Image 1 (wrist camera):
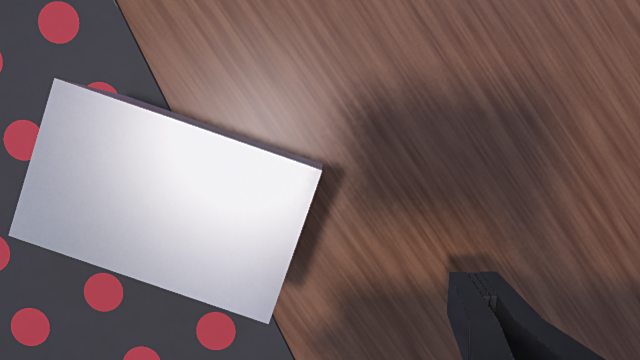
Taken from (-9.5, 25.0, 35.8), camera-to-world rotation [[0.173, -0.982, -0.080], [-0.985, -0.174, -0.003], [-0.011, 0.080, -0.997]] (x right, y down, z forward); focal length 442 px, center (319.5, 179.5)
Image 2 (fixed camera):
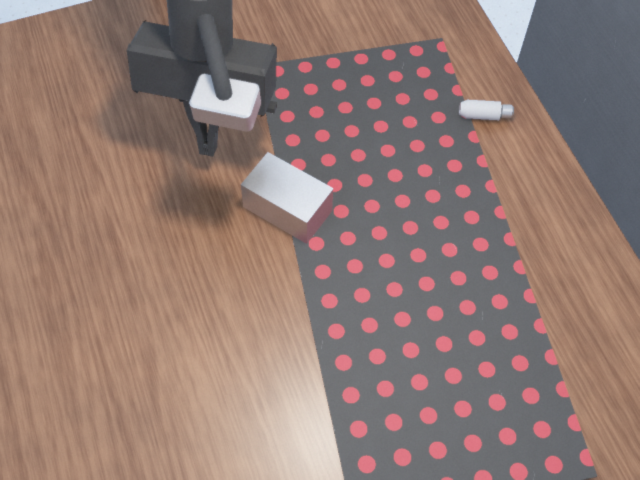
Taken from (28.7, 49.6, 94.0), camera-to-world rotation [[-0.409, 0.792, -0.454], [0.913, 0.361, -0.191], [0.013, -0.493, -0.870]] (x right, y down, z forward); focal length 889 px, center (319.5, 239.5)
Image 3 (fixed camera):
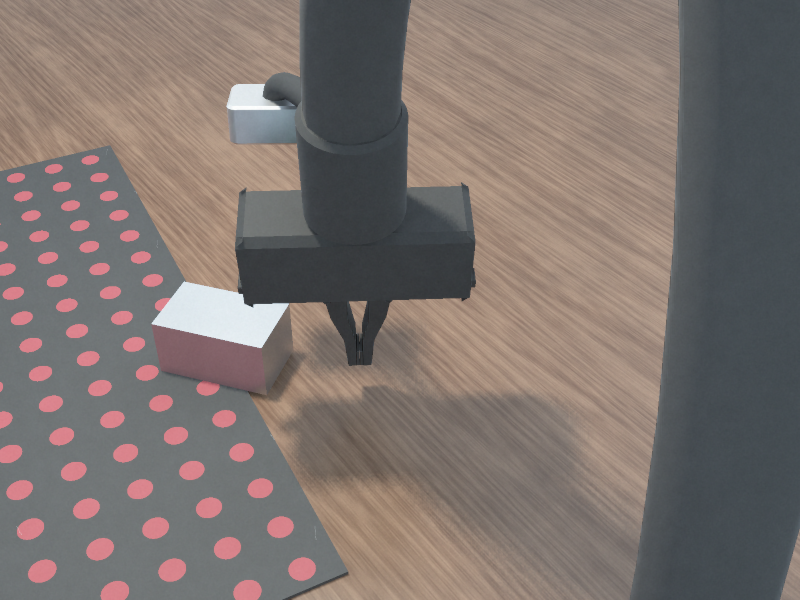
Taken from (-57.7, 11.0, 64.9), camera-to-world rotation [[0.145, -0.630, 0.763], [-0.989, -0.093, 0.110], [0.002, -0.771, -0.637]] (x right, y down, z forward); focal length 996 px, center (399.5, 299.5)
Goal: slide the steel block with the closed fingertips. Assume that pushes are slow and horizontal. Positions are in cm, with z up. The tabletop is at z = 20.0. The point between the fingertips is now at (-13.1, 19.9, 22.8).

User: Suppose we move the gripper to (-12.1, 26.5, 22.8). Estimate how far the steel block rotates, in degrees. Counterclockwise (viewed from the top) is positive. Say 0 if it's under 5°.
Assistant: 0

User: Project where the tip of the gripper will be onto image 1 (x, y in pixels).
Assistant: (261, 223)

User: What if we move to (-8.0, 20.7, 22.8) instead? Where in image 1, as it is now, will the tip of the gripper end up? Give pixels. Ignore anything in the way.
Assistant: (479, 120)

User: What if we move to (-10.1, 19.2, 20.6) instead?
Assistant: (489, 193)
